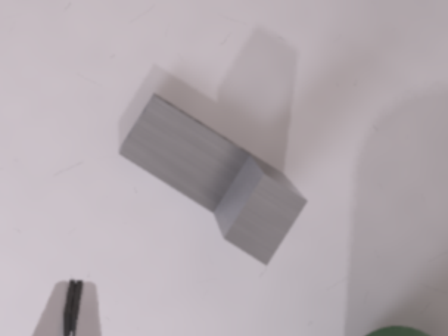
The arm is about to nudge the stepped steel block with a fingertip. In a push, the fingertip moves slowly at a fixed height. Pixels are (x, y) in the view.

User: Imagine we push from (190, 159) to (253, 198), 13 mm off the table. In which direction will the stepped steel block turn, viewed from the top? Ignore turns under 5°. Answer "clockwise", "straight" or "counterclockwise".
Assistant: straight
